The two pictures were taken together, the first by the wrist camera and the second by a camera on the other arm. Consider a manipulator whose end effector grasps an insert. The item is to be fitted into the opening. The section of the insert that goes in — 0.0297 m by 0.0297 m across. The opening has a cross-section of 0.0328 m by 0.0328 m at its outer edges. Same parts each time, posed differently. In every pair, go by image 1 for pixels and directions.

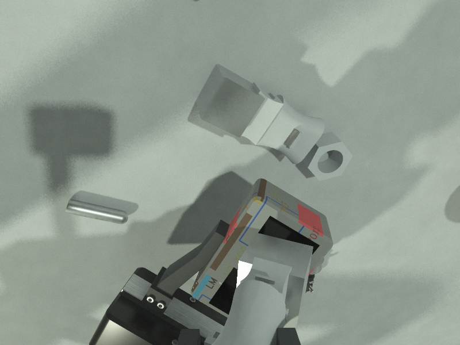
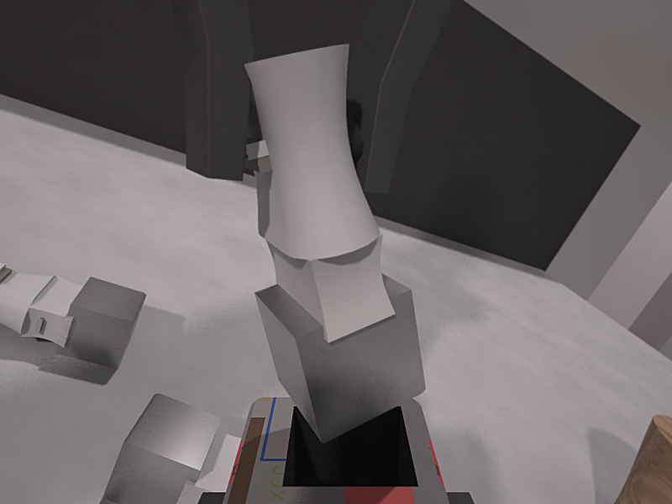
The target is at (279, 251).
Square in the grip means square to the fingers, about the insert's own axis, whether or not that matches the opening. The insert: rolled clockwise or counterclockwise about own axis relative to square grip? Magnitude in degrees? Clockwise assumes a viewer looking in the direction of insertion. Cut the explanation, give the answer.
Clockwise, 5°
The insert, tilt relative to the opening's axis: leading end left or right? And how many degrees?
Right, 12°

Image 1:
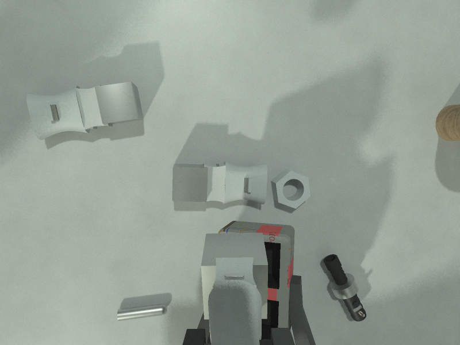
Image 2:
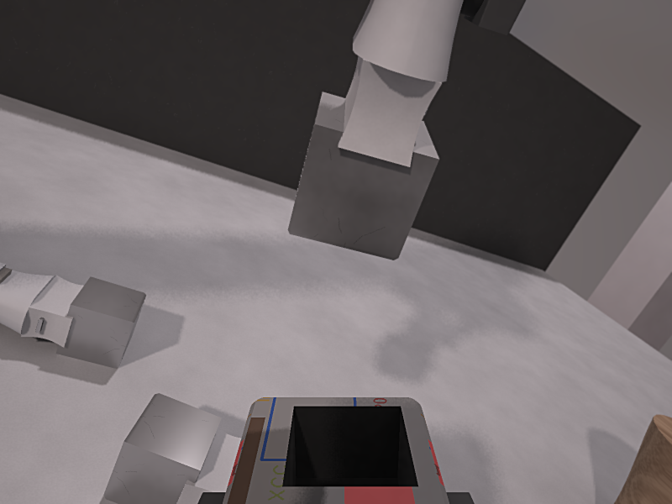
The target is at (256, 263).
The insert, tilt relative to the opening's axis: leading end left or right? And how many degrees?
Left, 15°

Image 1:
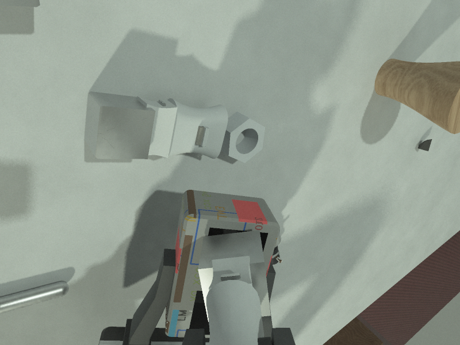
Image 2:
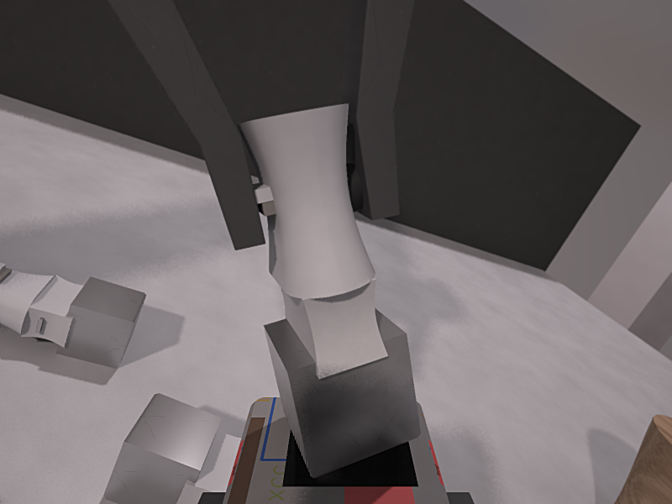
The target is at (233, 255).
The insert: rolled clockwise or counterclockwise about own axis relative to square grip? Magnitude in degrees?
Counterclockwise, 6°
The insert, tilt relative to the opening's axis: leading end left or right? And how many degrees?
Right, 9°
